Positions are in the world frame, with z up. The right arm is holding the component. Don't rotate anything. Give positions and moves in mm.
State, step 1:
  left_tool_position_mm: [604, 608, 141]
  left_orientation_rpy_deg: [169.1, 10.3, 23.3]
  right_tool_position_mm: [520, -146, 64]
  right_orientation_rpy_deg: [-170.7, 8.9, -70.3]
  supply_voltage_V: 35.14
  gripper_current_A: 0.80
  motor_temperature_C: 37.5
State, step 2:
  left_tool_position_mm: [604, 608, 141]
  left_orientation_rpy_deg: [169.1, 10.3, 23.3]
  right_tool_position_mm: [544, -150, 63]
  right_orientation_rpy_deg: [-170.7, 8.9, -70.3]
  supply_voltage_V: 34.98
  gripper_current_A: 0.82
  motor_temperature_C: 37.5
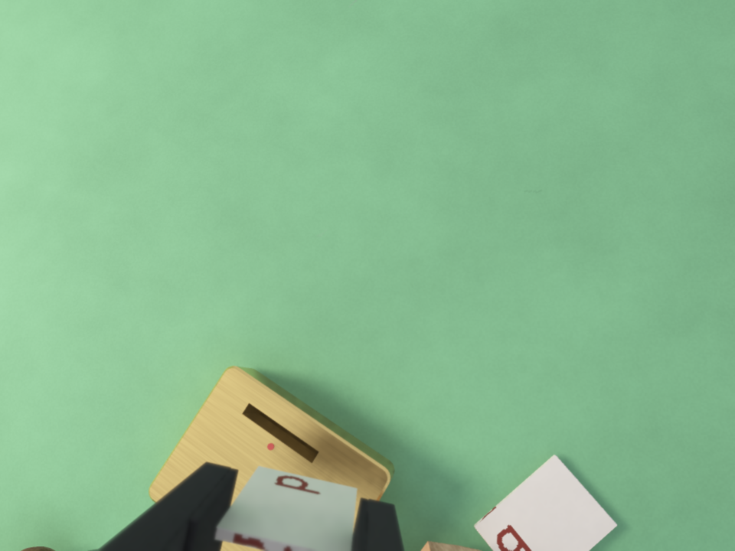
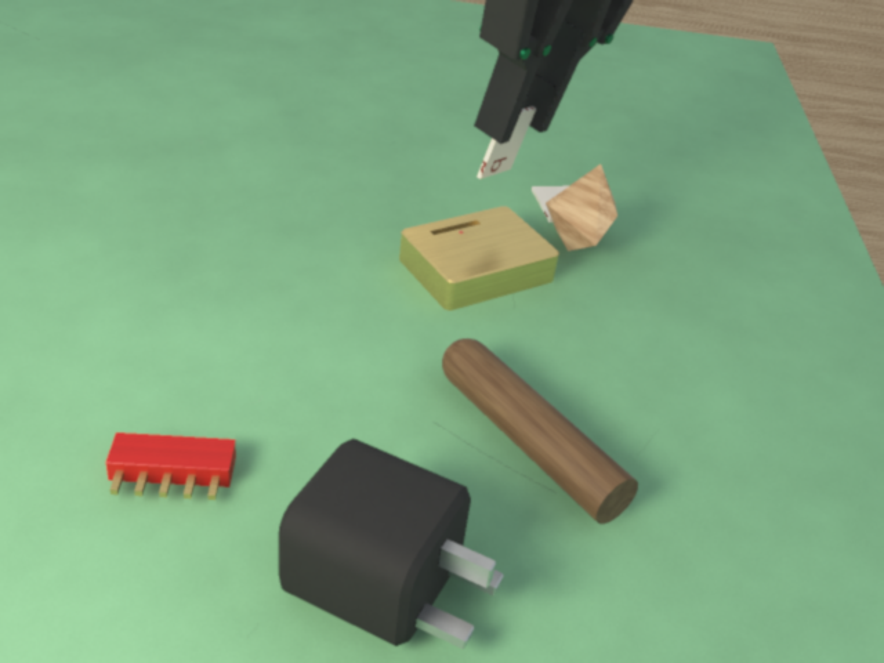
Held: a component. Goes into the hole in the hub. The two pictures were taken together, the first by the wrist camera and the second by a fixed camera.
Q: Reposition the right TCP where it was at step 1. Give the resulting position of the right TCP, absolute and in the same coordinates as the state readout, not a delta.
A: [520, -146, 64]
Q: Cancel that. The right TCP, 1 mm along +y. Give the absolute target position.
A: [544, -149, 63]
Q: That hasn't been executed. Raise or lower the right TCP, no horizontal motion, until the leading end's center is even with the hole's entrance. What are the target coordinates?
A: [544, -150, 38]
